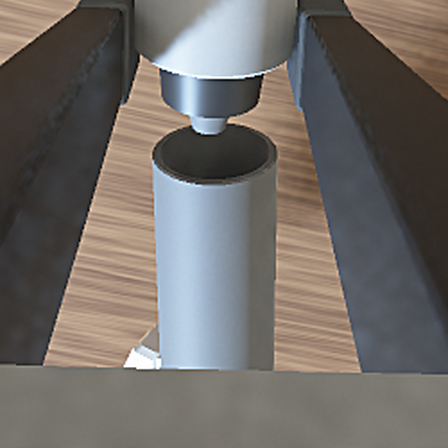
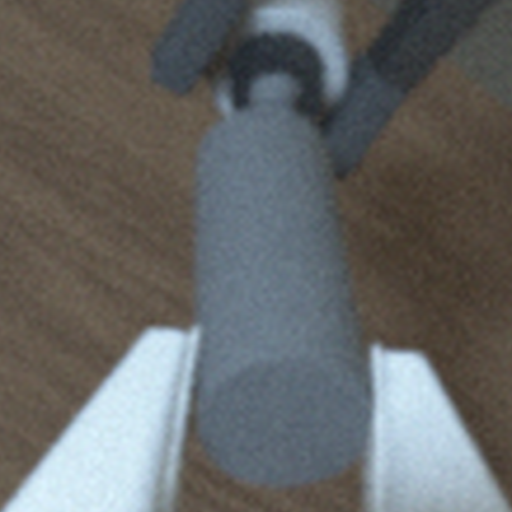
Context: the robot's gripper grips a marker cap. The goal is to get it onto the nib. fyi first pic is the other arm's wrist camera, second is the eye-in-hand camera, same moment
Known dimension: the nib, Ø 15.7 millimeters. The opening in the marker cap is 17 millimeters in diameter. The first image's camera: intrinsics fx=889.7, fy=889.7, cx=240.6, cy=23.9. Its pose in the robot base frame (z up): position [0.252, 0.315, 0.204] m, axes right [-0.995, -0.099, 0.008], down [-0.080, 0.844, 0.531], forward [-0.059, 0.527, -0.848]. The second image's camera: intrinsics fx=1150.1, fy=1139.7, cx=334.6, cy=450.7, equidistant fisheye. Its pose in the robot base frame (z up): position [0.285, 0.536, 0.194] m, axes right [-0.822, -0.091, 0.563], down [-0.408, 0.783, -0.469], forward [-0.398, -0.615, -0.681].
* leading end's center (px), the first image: [215, 150]
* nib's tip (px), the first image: [208, 126]
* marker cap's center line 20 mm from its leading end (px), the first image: [216, 259]
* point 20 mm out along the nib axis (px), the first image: [201, 240]
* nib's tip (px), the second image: [275, 111]
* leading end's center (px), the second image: [262, 164]
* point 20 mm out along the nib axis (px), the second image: [273, 181]
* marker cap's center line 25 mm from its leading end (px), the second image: [271, 265]
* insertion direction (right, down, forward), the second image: [-0.03, -0.71, 0.71]
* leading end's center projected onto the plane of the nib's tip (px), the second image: [263, 141]
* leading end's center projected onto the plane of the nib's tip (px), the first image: [217, 110]

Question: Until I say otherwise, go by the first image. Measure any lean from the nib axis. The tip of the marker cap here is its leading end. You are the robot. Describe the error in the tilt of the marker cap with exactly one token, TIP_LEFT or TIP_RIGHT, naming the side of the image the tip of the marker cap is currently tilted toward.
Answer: TIP_LEFT

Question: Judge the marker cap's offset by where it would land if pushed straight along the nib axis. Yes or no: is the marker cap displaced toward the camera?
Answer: No

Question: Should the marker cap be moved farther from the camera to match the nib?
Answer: No

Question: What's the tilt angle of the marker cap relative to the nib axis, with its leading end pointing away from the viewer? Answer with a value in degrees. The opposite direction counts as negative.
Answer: 1

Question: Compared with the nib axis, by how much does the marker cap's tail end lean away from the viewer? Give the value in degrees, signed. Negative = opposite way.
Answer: -1

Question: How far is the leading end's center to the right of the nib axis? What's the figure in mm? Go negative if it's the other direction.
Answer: 1
